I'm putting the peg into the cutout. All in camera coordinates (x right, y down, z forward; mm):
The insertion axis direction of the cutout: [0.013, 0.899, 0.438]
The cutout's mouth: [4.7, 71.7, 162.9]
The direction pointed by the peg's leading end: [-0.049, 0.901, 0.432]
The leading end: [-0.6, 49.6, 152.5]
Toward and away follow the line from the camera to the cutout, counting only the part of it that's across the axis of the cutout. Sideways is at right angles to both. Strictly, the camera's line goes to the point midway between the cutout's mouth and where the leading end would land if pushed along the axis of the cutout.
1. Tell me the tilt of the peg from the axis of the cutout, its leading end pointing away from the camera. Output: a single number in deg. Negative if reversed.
0
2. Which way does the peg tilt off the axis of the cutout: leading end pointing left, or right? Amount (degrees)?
4 deg left
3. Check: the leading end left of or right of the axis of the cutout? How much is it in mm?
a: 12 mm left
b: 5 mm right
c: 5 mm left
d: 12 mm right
c
